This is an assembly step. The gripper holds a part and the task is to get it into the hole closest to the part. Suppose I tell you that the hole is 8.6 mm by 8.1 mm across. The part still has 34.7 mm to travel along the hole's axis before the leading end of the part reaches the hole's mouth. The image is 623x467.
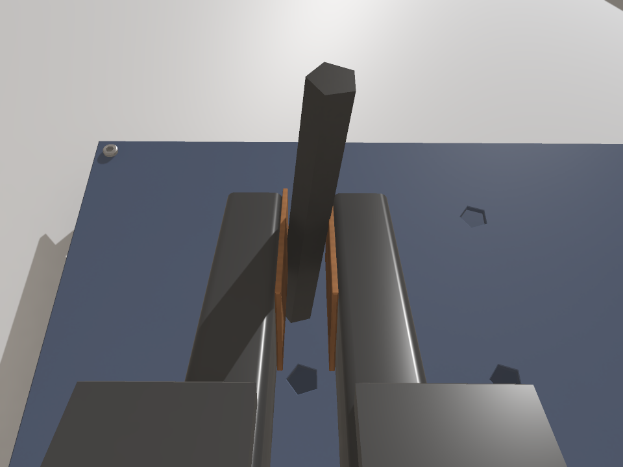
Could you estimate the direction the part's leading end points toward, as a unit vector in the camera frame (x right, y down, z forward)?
[-0.10, 0.60, 0.79]

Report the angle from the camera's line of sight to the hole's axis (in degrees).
21°

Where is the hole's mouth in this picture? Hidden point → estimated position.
x=303, y=379

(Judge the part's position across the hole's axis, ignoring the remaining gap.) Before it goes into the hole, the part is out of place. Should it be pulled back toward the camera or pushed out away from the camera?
Pulled back

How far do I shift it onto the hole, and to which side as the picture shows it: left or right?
1 mm to the right

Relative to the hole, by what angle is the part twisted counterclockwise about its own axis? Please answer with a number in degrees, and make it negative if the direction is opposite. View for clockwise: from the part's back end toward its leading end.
0

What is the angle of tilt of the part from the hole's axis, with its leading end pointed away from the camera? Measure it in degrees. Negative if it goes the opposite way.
-3

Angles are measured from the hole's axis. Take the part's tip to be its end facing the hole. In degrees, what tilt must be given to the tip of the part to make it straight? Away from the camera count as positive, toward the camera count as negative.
+3°

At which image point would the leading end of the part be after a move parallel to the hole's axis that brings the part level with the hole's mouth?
x=297, y=366

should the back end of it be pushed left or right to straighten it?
left

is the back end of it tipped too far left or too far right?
right

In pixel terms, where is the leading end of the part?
x=296, y=308

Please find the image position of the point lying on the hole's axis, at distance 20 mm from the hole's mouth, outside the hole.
x=302, y=349

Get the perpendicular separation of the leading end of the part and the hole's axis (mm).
4 mm

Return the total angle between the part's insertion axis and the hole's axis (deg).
6°
